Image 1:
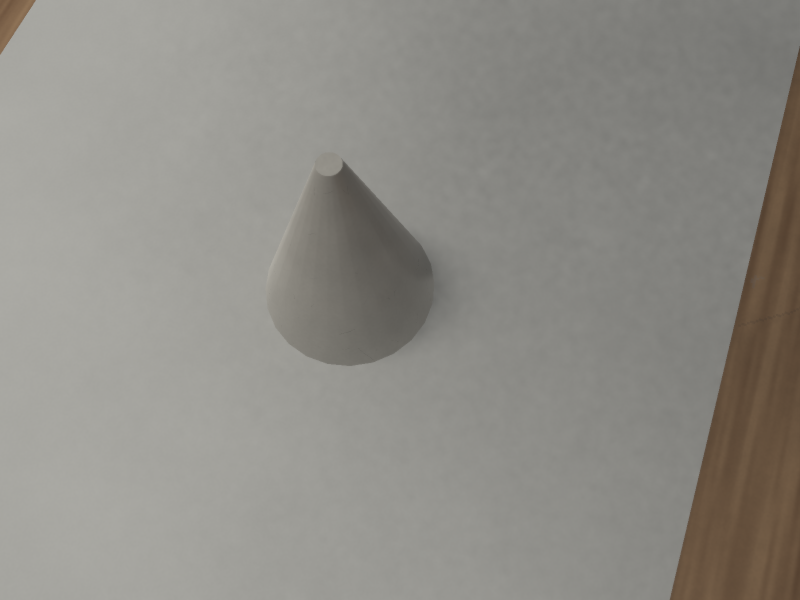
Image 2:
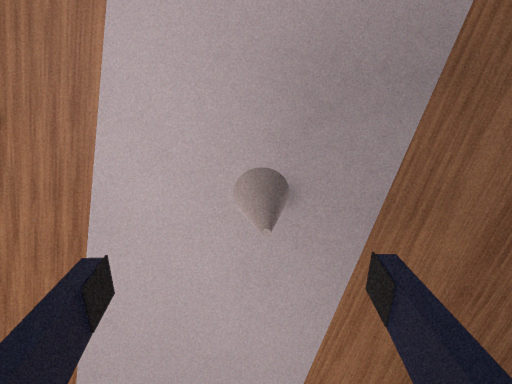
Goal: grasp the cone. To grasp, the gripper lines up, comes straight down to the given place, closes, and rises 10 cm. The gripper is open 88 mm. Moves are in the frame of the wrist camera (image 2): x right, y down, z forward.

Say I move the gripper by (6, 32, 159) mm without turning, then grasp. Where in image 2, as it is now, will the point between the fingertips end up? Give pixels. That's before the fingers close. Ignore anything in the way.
(257, 264)

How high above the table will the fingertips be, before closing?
46 mm

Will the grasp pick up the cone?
No.
